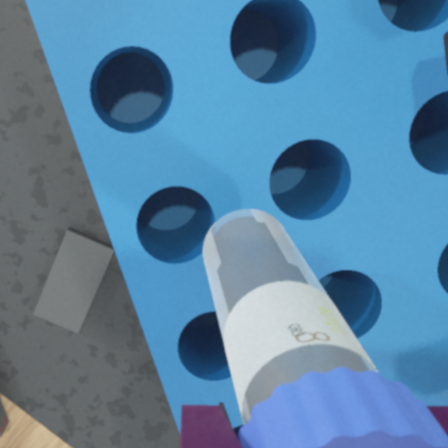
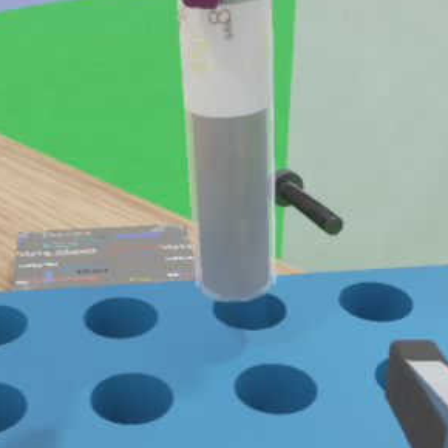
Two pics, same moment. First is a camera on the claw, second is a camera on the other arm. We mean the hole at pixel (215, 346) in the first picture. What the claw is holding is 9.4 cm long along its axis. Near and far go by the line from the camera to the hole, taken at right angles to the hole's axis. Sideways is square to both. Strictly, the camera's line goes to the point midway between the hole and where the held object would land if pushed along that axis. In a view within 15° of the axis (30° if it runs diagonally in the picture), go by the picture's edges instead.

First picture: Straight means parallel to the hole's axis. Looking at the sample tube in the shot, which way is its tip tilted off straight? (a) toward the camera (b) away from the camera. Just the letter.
a
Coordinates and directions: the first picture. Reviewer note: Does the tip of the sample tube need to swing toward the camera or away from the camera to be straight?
The tip needs to swing 4° away from the camera.
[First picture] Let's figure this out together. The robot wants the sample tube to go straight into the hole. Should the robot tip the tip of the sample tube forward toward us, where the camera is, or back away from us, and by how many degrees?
Back away from us, 4 degrees.
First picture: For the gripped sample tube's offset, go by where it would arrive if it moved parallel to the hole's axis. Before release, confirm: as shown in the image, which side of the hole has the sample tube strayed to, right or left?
Right
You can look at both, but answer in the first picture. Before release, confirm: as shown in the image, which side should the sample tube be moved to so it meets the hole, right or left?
Left
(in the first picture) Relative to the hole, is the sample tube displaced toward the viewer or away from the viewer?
Toward the viewer
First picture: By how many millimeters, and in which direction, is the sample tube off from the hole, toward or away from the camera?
26 mm toward the camera
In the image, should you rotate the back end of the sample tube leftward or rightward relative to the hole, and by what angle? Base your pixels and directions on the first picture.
Rightward, 3°
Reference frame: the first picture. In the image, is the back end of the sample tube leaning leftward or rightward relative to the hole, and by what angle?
Leftward, 3°
